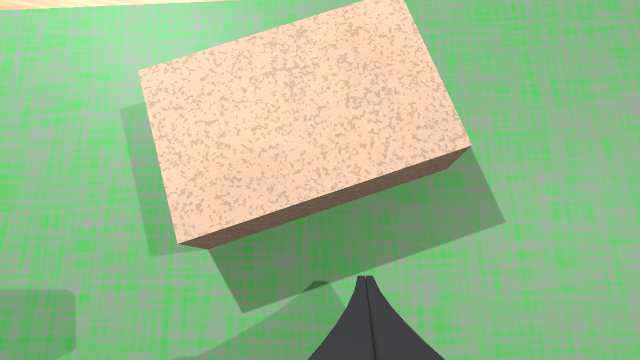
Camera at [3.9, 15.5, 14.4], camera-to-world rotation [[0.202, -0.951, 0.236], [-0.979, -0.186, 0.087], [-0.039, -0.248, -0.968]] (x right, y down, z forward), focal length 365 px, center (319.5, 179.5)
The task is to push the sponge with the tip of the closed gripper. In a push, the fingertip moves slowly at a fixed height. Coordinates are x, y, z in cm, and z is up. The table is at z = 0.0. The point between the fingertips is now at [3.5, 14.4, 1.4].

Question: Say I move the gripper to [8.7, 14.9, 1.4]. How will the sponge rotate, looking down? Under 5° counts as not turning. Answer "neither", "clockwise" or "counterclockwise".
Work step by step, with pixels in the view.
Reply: The push goes from [364, 294] to [375, 147].
In the view, it goes mostly up.
The center of mass is at [300, 122].
The push's line passes right of the center of mass.
Pushing up, right of the center of mass, turns it counterclockwise.
Answer: counterclockwise
